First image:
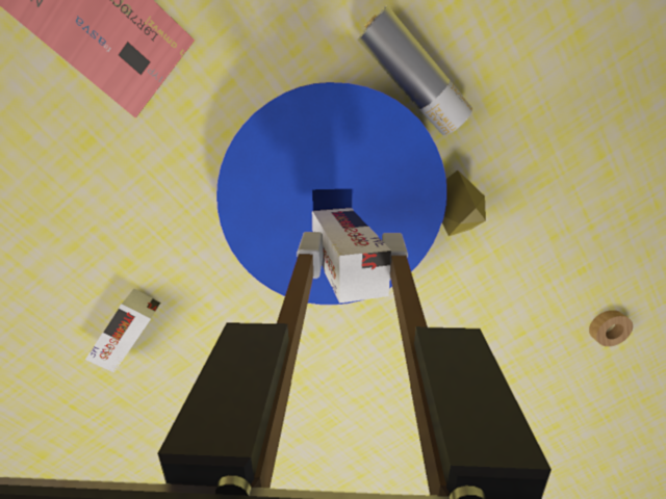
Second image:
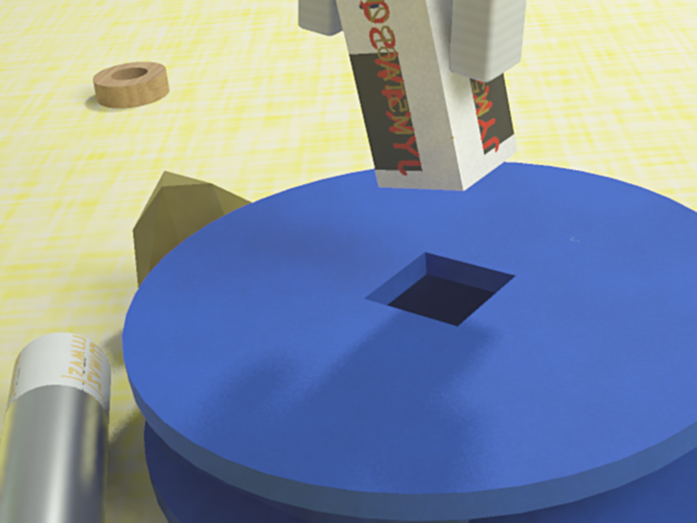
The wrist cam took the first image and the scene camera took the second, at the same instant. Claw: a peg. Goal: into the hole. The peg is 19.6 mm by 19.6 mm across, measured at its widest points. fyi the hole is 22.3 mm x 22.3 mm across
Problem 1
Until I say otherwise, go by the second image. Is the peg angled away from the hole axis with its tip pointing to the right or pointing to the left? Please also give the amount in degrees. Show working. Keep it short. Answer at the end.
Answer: Tip at (448,169)
30 mm back along its center line: (417,16)
If it were straight, that would be at (439,16)
The difference has a component of 22.5 px to the left
At about 5.54 px/mm, that's 22.5 / 5.54 = 4.1 mm
Its rear end leans asin(4.1 / 30) = 8° that way, so its tip points to the right
=> Right, 8 degrees
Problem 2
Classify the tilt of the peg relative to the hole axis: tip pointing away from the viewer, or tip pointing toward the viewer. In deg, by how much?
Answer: Toward, 5 degrees
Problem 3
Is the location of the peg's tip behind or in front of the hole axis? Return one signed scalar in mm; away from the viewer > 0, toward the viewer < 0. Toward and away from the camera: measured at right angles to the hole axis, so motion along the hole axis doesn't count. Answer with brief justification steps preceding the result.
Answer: The second image: tip at (448,169), hole at (440,287)
The first image: tip at (332,228), hole at (332,208)
Let g be the gap along the axis, d the offset away from the second image's camera, and s the offset to the right in the second image
s ≈ 2.9 mm
In the second image it looks 22.5 mm out along the axis: 0.87 g + 0.5 d = 22.5
In the first image it looks 9.6 mm out along the axis: 0.31 g + 0.88 d + 0.36 s = 9.6
Solving: g = 25.4 mm, d = 0.8 mm
=> 0.8
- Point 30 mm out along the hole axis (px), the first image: (337,227)
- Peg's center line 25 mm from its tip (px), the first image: (345,248)
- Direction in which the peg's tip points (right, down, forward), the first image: [-0.24, -0.39, 0.89]
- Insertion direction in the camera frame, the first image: [-0.07, -0.40, 0.91]
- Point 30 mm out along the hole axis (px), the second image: (431,150)
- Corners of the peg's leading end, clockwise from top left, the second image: (378,187), (434,150), (517,151), (463,190)
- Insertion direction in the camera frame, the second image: [0.09, 0.88, 0.47]
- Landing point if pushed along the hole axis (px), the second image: (454,285)
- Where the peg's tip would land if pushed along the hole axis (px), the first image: (329,212)
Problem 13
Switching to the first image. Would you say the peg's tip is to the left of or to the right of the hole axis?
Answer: Left
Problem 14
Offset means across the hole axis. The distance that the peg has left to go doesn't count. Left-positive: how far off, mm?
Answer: 2.5 mm
